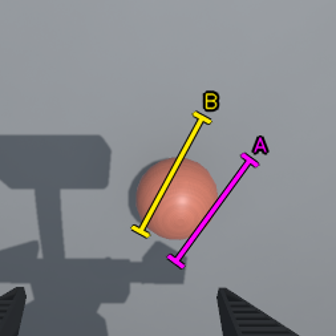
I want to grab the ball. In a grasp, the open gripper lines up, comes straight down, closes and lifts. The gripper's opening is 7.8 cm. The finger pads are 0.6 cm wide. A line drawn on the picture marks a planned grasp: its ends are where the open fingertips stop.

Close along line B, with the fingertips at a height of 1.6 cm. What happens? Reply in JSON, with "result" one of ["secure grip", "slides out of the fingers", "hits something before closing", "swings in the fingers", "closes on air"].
{"result": "secure grip"}
